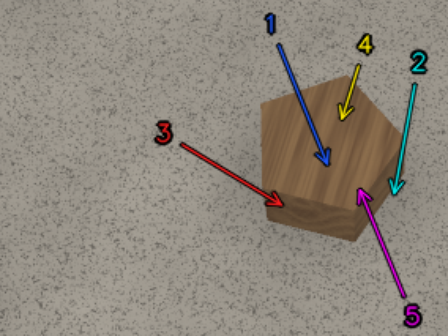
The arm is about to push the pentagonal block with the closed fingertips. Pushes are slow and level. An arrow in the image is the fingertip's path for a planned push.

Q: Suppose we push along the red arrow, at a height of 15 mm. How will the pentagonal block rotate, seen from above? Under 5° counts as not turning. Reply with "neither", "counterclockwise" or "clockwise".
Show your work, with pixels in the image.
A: The push goes from [182, 144] to [281, 204].
In the image, it goes mostly right.
The center of mass is at [327, 159].
The push's line passes below the center of mass.
Pushing right, below the center of mass, turns it counterclockwise.
Answer: counterclockwise
